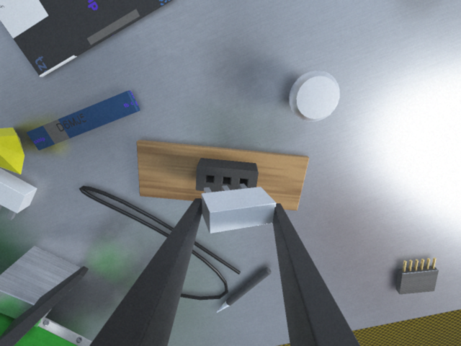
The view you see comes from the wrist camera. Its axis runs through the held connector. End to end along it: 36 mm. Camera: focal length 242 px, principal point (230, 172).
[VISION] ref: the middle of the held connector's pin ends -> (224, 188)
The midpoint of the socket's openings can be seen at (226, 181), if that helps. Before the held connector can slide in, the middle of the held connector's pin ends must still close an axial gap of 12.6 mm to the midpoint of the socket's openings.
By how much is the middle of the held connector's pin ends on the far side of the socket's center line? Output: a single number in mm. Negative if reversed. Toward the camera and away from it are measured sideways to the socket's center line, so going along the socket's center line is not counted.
-0.6
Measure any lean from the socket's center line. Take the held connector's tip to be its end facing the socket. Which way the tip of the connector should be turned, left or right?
It should be turned to the right.
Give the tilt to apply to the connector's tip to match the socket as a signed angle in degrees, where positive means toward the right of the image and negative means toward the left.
+19°
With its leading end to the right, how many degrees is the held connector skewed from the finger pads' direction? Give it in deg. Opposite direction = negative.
-21
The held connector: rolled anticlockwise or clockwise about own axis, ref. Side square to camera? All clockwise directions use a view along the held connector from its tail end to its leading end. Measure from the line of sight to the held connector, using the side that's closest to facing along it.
clockwise
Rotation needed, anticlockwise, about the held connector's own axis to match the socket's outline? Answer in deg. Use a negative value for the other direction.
-3
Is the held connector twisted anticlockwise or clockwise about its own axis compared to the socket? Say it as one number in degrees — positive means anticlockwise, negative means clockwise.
+3
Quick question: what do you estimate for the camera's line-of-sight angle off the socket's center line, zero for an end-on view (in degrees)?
25 degrees
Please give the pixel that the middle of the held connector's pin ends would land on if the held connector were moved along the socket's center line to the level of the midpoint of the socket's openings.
(225, 180)
